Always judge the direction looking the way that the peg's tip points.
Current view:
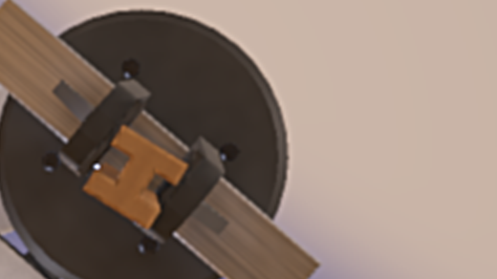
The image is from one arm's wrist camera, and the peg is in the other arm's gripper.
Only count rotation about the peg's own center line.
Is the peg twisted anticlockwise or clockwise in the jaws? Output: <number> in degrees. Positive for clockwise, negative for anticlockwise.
+8.7
